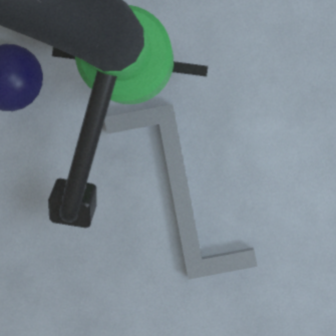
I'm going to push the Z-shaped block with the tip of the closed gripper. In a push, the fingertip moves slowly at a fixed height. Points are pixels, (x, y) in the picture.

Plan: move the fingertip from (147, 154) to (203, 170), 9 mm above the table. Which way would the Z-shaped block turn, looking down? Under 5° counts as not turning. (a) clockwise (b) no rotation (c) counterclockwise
a
